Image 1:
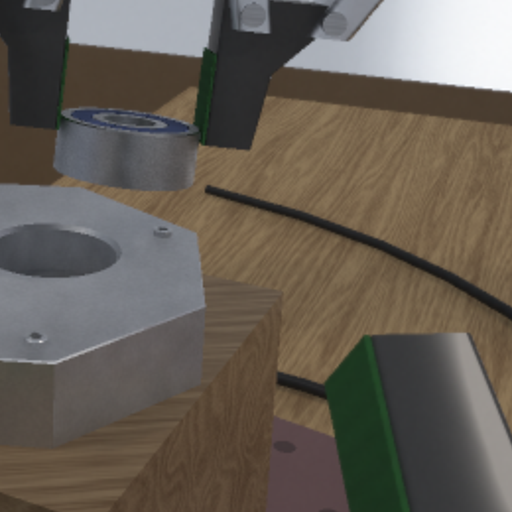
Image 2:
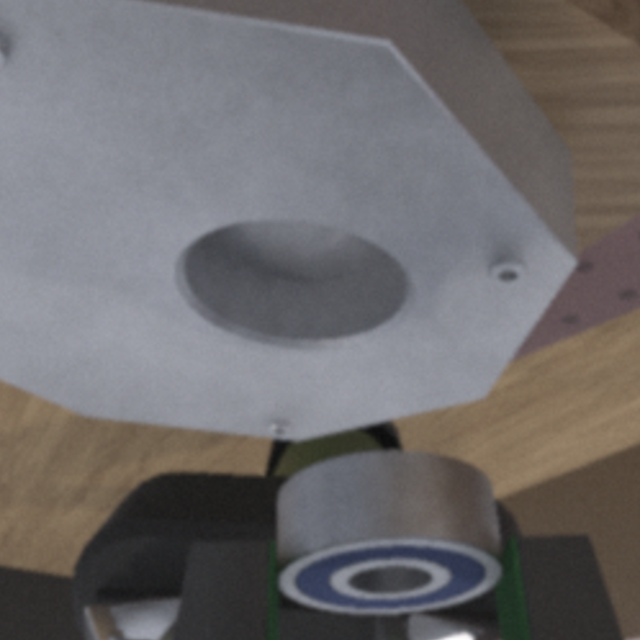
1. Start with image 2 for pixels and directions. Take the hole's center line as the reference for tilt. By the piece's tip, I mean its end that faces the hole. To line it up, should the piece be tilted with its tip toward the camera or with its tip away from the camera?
Tilt it 6° with its tip toward the camera.
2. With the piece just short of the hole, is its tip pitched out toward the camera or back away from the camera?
Back away from the camera
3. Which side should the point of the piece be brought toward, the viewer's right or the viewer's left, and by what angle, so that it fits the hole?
The viewer's right, 6°
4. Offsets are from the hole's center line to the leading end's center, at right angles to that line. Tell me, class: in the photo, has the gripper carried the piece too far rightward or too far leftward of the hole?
It has carried it too far rightward.
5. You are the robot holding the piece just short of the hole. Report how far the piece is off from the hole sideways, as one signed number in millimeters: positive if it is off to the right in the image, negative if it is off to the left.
+13.5 mm
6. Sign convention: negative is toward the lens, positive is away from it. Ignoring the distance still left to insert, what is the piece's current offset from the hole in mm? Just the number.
13.3
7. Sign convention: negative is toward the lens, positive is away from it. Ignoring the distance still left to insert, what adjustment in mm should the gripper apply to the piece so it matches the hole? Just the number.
-13.3
